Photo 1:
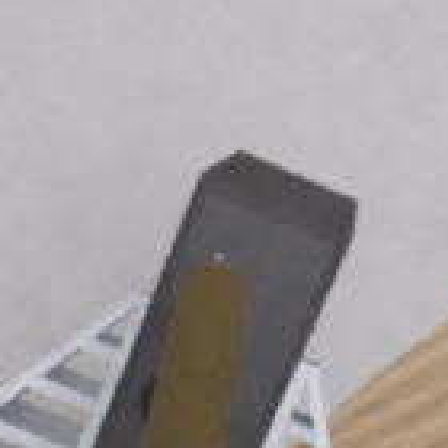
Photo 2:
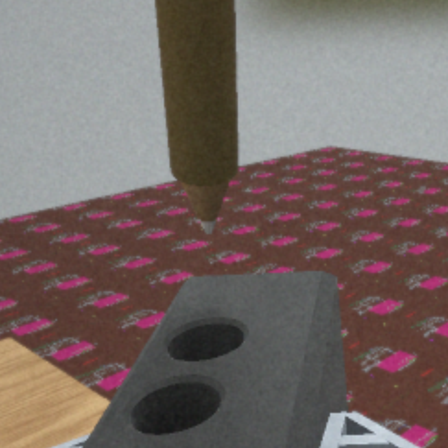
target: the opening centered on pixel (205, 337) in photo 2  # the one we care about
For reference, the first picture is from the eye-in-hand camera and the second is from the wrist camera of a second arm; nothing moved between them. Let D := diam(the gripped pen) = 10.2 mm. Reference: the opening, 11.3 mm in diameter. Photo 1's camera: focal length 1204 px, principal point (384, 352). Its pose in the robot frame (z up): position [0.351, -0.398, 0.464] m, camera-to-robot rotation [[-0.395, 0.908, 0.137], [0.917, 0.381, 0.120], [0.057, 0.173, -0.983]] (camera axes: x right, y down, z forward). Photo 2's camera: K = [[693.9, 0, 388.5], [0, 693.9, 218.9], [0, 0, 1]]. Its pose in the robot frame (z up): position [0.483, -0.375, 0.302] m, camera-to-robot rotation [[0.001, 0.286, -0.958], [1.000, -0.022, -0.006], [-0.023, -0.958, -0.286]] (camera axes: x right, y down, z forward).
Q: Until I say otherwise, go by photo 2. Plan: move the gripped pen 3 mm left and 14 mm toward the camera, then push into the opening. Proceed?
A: Not yet. Tilt the gripped pen's rear end 4° left and 17° away from the camera, pivoting on its leading end. Then make that move, and guide it straight in.
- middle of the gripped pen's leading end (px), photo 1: (217, 257)
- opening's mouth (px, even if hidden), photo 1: (202, 327)
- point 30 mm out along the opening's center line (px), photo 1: (174, 369)
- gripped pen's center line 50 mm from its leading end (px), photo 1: (185, 434)
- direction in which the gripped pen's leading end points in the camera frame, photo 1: [-0.04, -0.51, 0.86]
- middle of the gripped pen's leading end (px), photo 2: (208, 232)
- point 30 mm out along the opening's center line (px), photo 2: (174, 143)
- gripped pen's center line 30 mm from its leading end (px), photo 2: (198, 61)
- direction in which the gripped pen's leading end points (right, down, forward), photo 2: [-0.11, 0.80, 0.59]
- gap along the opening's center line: 11 mm
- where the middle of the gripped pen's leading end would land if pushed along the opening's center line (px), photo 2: (218, 293)
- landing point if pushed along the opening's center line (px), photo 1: (226, 247)
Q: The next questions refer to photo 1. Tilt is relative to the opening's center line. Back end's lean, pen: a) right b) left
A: a
